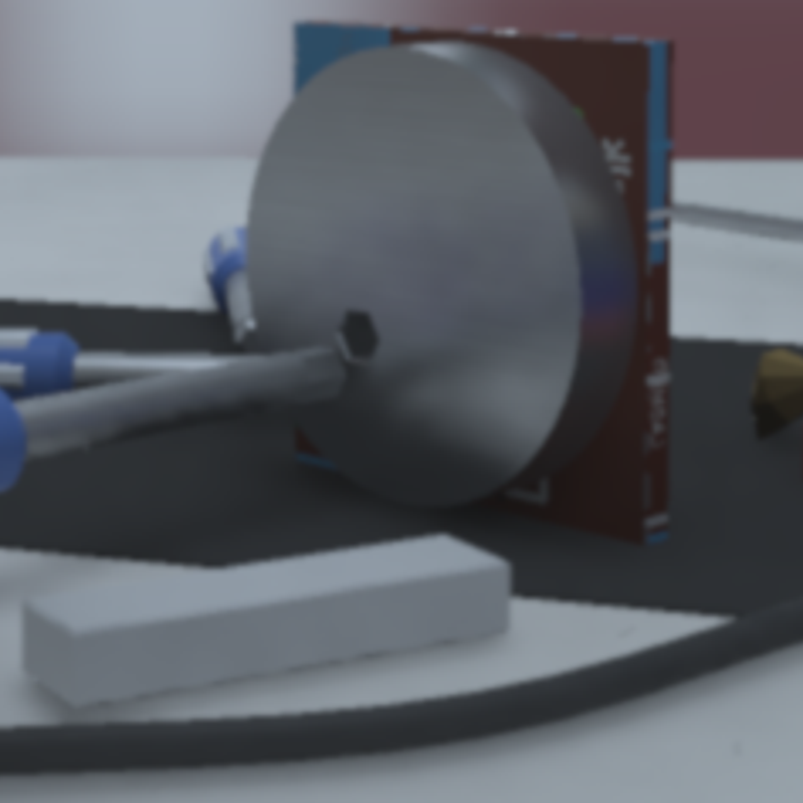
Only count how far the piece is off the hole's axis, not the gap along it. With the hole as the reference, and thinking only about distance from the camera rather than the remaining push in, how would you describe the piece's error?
Further from the camera than the target
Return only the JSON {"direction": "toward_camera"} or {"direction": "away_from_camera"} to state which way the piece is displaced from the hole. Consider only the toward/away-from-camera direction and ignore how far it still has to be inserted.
{"direction": "away_from_camera"}
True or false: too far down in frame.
True
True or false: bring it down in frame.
False
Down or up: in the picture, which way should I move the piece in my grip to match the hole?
up
